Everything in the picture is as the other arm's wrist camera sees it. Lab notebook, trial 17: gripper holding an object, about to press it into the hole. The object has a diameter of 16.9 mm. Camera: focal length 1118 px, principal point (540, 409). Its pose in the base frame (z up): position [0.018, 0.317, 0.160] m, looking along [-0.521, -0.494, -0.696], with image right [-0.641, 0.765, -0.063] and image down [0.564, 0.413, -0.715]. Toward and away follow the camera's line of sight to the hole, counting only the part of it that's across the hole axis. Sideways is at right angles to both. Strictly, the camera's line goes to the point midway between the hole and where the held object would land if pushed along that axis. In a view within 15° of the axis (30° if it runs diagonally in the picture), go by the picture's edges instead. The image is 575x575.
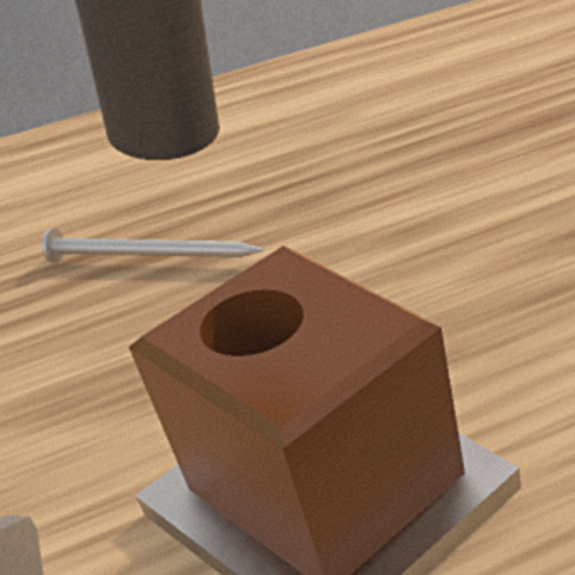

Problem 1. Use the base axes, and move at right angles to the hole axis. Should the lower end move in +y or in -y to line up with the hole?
+y
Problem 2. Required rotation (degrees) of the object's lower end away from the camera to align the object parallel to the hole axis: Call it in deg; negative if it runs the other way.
-5
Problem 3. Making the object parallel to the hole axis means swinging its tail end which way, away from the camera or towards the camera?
Away
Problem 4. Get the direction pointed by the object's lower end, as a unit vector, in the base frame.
[0.06, -0.14, -0.99]
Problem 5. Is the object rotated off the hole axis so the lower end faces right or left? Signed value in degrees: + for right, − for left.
-7
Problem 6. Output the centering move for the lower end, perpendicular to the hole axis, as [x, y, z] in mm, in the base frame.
[2.9, 13.3, 0.0]
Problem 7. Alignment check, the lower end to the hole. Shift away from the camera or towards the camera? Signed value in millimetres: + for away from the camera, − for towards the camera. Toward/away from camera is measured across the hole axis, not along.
-13.1
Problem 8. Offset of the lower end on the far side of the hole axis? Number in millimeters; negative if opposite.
13.1
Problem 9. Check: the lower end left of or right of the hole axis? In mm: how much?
3.8 mm left
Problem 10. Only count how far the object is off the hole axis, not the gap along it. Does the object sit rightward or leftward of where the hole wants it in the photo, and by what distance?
Leftward, 3.8 mm
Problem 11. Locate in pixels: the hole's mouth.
(251, 321)
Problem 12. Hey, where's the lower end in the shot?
(163, 129)
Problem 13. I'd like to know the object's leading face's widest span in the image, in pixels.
113
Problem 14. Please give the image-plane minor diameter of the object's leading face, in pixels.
60
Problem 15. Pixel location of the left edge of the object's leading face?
(107, 137)
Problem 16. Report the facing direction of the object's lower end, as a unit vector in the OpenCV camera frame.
[-0.08, 0.68, 0.72]
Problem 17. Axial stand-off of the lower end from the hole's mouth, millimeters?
30.4 mm
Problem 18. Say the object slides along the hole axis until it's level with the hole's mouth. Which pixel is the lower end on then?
(215, 284)
